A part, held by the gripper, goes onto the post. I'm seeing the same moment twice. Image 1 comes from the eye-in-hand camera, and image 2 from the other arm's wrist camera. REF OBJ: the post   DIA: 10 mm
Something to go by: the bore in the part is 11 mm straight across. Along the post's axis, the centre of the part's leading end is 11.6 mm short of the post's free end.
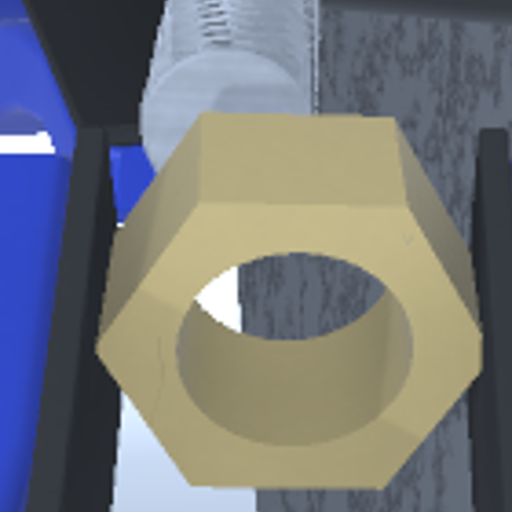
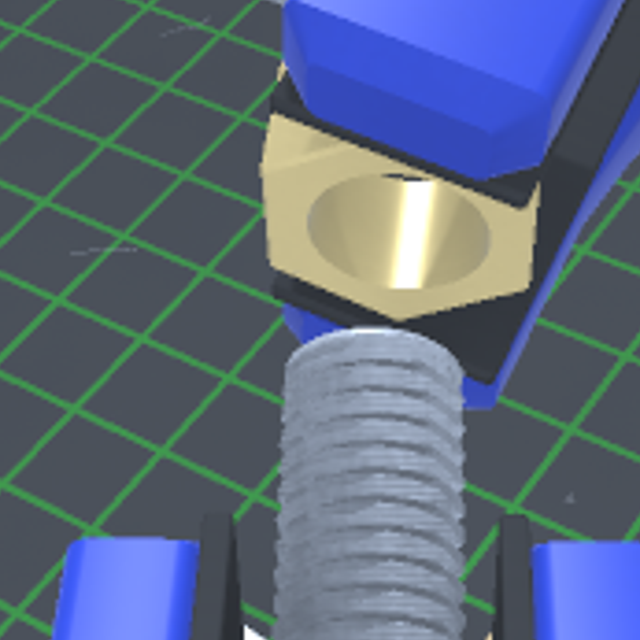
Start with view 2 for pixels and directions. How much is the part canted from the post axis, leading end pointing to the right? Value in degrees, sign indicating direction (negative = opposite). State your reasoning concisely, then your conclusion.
Leading end at x=398, y=233
10 mm back along its center line: x=416, y=106
If it were straight, that would be at x=400, y=99
The difference has a component of 16.5 px to the right
At about 16.18 px/mm, that's 16.5 / 16.18 = 1.0 mm
Its tail end leans asin(1.0 / 10) = 6° that way, so its leading end points to the left
So: -6
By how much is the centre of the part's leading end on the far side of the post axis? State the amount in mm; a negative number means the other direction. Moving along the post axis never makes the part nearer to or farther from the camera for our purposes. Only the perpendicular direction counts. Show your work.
View 2: leading end at x=398, y=233, post at x=373, y=370
View 1: leading end at x=289, y=251, post at x=227, y=130
Let g be the gap along the axis, d the offset away from view 2's camera, and s the offset to the right in view 2
s ≈ 1.3 mm
In view 2 it looks 8.1 mm out along the axis: 0.86 g - 0.51 d = 8.1
In view 1 it looks 3.9 mm across the axis (right is positive): 0.99 d + 0.1 s = 3.9
Solving: g = 11.7 mm, d = 3.8 mm
So: +3.8
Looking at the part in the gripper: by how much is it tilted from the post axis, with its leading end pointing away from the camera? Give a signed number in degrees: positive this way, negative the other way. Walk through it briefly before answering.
Leading end at x=398, y=233
10 mm back along its center line: x=416, y=106
If it were straight, that would be at x=400, y=99
The difference has a component of 5.9 px further from the camera
At about 10.16 px/mm, that's 5.9 / 10.16 = 0.6 mm
Its tail end leans asin(0.6 / 10) = 3° that way, so its leading end points nearer to the camera
So: -3
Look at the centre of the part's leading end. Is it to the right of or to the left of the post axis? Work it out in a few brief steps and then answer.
Leading end at x=398, y=233, post at x=373, y=370
Gap along the axis ≈ 11.6 mm
Pushed straight on, it lands at x=396, y=405
Its miss has a component of 23.4 px to the right
Scale that way ≈ 18.01 px/mm
Offset = 23.4 / 18.01 = 1.3 mm
So: Right
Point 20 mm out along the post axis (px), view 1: x=203, y=306
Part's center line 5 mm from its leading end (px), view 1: x=292, y=308
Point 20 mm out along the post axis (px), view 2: x=379, y=80
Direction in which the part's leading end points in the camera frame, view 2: [-0.11, 0.84, -0.52]
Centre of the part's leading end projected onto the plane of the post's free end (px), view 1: x=294, y=154
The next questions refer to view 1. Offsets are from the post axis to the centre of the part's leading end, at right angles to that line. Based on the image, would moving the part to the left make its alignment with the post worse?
No
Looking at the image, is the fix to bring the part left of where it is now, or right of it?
The fix is to bring it left.
